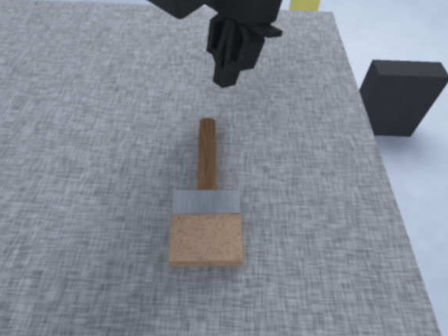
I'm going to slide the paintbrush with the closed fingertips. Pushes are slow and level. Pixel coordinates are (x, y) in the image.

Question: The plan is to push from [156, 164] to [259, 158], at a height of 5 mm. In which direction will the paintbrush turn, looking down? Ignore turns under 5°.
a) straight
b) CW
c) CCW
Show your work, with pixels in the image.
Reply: In the image, it goes mostly right.
The center of mass is at [206, 199].
The push's line passes above the center of mass.
Pushing right, above the center of mass, turns it clockwise.
Answer: b
